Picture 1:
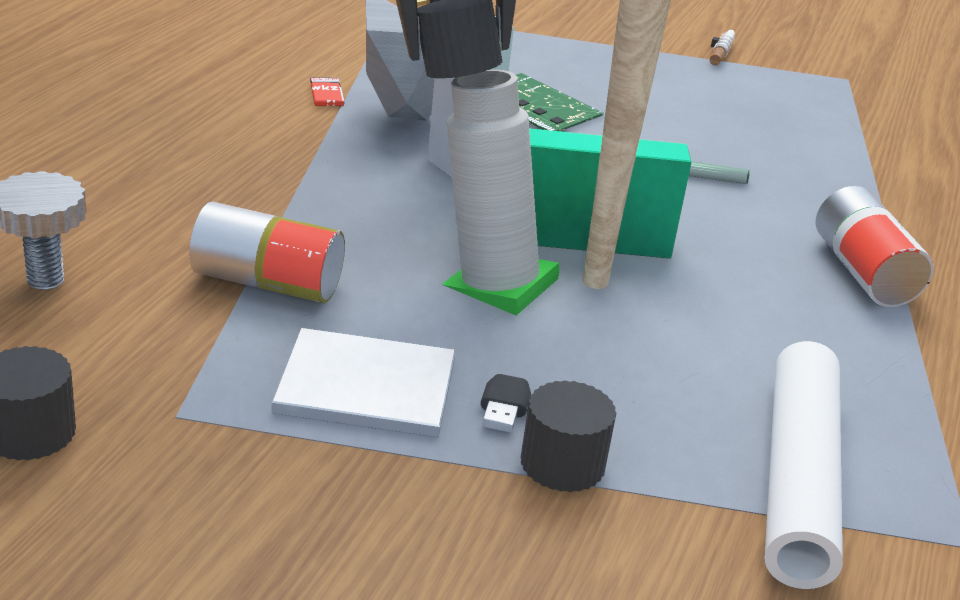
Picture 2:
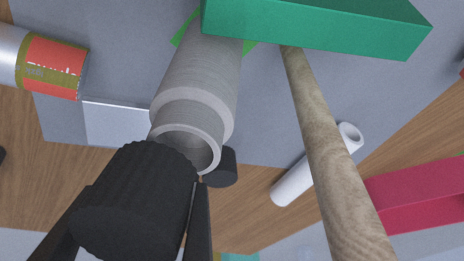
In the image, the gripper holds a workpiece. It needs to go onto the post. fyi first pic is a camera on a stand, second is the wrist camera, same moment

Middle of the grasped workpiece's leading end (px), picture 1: [464, 68]
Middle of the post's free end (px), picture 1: [483, 79]
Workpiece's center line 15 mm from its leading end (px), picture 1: [458, 33]
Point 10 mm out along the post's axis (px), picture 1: [482, 56]
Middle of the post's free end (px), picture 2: [182, 153]
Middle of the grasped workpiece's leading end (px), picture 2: [156, 175]
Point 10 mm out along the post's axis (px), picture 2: [176, 174]
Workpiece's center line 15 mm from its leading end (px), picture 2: [140, 207]
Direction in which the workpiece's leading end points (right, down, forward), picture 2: [0.15, -0.59, 0.79]
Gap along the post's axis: 7.4 mm
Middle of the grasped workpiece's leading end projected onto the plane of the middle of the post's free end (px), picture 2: [161, 160]
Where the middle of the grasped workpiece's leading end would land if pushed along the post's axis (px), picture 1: [466, 84]

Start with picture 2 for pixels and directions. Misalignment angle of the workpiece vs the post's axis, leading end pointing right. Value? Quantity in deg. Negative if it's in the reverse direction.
+6

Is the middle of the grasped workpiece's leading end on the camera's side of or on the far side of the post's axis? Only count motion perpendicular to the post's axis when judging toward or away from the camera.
Far side

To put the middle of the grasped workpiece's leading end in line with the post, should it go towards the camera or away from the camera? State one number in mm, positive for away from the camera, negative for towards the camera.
-7.3

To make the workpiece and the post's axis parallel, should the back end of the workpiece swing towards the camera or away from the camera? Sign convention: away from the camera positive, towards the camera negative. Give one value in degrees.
+4

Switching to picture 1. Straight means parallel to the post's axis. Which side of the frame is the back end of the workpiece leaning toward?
Left

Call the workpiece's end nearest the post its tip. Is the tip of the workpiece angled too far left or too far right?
Too far right
